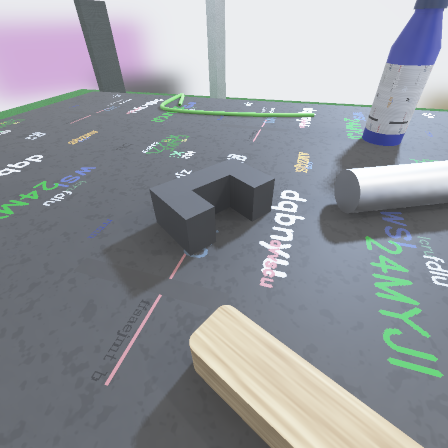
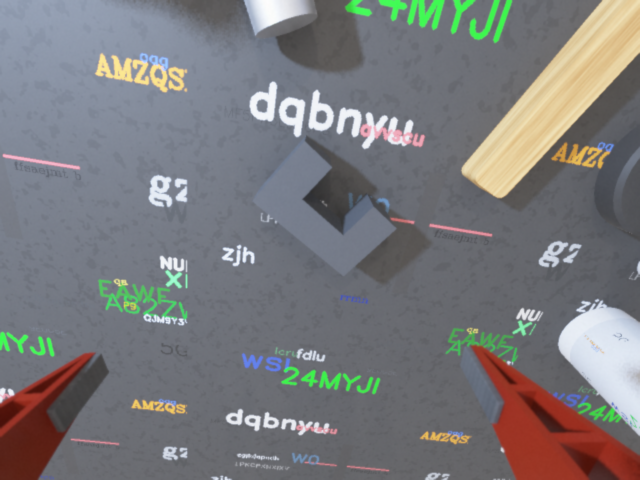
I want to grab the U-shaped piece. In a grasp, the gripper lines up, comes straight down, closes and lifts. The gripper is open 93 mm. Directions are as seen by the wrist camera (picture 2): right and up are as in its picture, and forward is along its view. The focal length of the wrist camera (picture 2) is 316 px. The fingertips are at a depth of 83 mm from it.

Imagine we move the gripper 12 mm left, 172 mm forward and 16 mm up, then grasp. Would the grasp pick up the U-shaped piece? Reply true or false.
false

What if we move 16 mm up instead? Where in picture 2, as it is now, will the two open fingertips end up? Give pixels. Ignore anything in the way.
(106, 301) and (461, 295)

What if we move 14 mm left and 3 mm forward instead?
(61, 358) and (406, 352)

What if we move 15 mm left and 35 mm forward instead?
(130, 325) and (379, 321)

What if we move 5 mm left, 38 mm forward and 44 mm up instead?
(161, 208) and (405, 203)

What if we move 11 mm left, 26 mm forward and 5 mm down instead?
(126, 349) and (397, 343)

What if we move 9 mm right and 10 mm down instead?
(141, 399) and (496, 393)

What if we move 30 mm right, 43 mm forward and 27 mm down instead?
(254, 388) and (487, 384)
